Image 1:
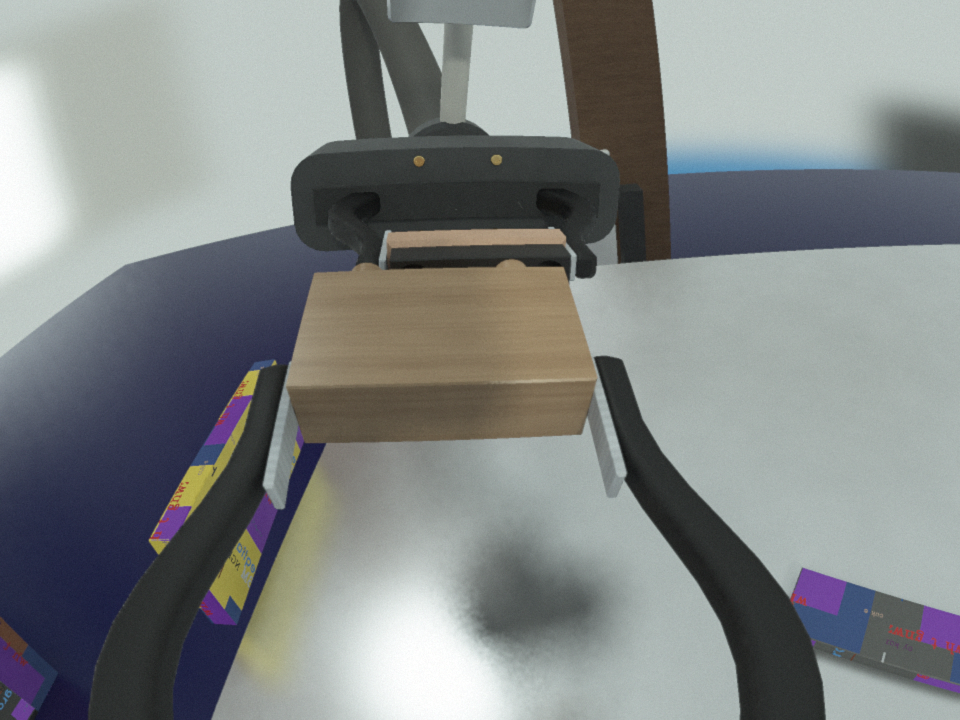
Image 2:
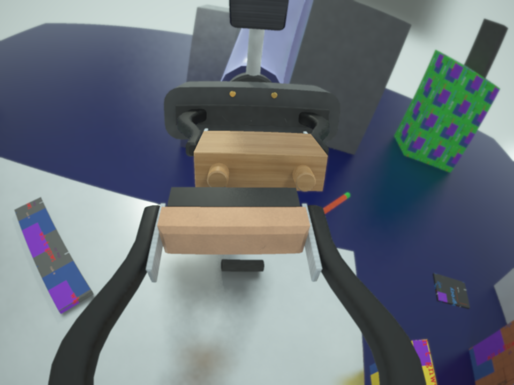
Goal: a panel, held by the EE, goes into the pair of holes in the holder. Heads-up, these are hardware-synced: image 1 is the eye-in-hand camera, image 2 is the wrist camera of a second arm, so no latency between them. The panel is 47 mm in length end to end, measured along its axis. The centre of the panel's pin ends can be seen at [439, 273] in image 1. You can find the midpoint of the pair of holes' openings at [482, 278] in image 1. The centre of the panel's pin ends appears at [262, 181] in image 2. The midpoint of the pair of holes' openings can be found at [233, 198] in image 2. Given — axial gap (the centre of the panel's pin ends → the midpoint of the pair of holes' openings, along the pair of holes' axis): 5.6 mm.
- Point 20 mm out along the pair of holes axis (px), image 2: [233, 168]
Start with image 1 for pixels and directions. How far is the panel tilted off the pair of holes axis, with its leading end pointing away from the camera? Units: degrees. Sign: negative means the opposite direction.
-15
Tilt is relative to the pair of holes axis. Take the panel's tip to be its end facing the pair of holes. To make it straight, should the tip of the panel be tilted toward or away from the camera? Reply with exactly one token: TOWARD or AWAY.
AWAY
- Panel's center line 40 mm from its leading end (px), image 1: [441, 387]
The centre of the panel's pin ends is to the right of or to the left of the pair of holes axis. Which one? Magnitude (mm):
Left, 10.9 mm
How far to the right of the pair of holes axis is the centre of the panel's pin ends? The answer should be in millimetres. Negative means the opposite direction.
-10.9
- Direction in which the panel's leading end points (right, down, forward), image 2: [0.04, 0.45, -0.89]
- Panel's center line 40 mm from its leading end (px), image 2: [257, 150]
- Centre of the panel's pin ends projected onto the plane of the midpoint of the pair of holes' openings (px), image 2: [263, 190]
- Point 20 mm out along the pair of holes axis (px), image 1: [490, 308]
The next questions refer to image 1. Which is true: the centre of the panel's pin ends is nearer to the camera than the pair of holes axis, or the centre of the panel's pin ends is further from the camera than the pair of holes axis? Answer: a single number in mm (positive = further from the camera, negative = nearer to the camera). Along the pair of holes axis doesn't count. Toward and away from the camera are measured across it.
-6.1
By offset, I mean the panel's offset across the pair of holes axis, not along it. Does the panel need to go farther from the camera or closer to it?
Farther from the camera, by 6.1 mm.
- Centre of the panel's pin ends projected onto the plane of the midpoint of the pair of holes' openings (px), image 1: [438, 266]
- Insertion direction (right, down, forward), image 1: [-0.10, -0.49, 0.87]
